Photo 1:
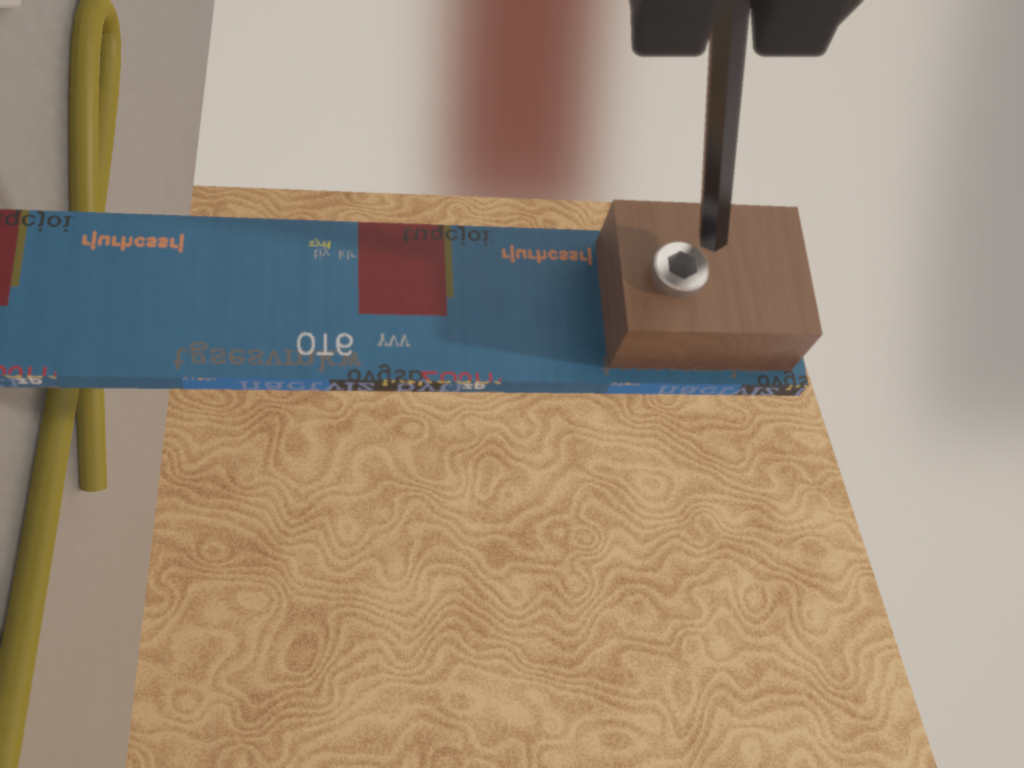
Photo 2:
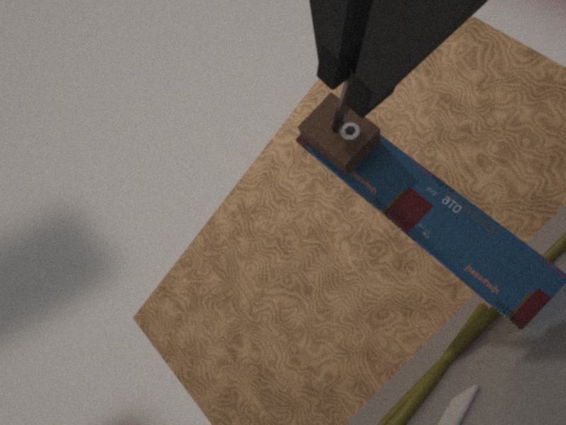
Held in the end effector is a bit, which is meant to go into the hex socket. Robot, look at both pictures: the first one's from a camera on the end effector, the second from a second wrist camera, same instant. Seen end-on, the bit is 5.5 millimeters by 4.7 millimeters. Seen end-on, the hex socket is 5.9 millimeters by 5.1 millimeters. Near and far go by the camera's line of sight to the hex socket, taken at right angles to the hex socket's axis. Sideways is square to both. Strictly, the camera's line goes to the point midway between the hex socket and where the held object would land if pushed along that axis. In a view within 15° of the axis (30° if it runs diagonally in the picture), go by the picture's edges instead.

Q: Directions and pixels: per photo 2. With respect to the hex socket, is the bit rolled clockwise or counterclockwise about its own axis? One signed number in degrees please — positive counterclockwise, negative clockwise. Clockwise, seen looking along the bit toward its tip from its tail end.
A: -3

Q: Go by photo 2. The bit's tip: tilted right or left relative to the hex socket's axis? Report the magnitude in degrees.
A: left, 9°

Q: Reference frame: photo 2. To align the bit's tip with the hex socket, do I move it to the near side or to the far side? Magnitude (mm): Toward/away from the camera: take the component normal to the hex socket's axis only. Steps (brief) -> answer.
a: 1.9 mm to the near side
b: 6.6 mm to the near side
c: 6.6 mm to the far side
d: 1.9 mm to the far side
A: Photo 2: tip at (336, 128), hex socket at (350, 130)
Photo 1: tip at (713, 240), hex socket at (682, 264)
Let g be the gap along the axis, d the offset away from photo 2's camera, and s the offset to the right in photo 2
s ≈ -6.9 mm
In photo 2 it looks 2.2 mm out along the axis: 0.46 g + 0.89 d + 0.03 s = 2.2
In photo 1 it looks 6.3 mm out along the axis: 0.59 g - 0.08 d - 0.81 s = 6.3
Solving: g = 1.5 mm, d = 1.9 mm
Answer: a

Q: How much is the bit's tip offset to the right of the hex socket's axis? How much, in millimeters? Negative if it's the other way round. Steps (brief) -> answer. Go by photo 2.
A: Tip at (336, 128), hex socket at (350, 130)
Gap along the axis ≈ 1.6 mm
Pushed straight in, it lands at (336, 130)
Its miss has a component of 13.3 px left
Scale that way ≈ 1.94 px/mm
Offset = 13.3 / 1.94 = 6.9 mm
Answer: -6.9

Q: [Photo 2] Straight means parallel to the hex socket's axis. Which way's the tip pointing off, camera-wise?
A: Away from the camera.

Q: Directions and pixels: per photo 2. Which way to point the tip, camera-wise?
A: Toward the camera.
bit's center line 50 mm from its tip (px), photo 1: (727, 44)
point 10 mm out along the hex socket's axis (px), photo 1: (699, 233)
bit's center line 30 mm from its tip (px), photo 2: (342, 109)
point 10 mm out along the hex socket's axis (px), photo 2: (348, 121)
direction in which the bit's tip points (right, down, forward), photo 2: [0.05, 0.06, 1.00]
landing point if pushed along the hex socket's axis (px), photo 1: (710, 244)
